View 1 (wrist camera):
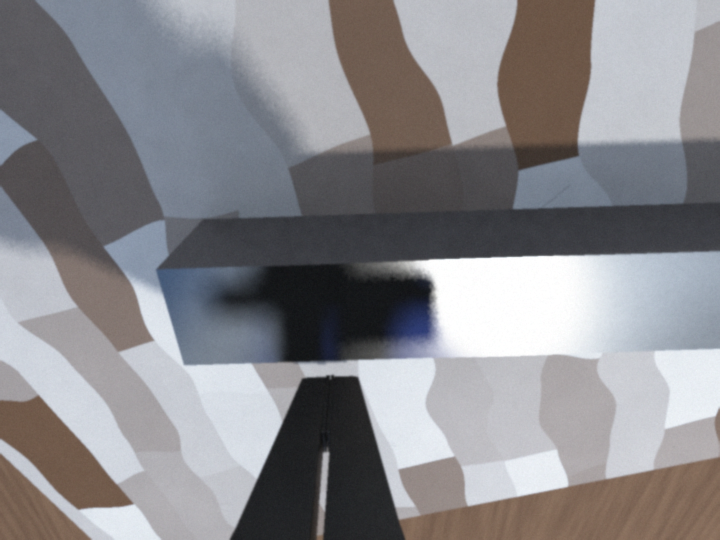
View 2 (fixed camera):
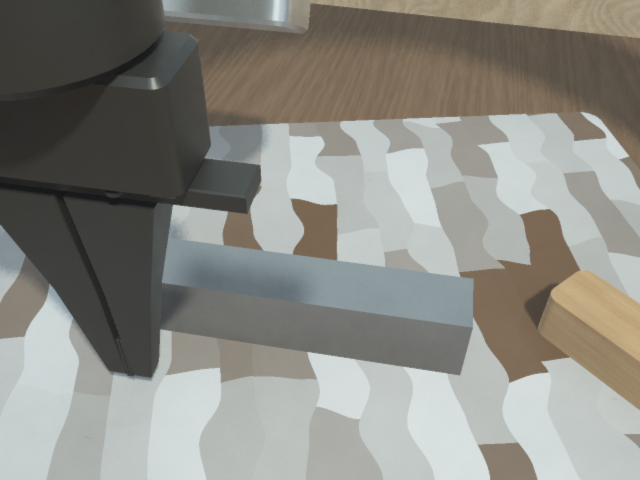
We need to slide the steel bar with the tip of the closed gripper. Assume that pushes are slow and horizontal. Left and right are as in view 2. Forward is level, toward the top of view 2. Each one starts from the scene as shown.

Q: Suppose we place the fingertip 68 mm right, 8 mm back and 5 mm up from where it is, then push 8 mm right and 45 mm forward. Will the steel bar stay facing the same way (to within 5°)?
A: No.

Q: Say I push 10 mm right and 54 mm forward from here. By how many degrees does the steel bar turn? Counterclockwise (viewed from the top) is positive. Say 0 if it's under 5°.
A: -25

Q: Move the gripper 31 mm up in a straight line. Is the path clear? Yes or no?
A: Yes

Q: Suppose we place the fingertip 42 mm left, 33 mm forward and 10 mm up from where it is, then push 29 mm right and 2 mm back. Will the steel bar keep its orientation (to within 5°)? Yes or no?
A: Yes

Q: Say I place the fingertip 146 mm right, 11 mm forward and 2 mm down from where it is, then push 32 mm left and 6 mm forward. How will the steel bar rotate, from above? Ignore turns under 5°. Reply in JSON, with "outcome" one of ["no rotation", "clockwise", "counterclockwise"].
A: {"outcome": "no rotation"}
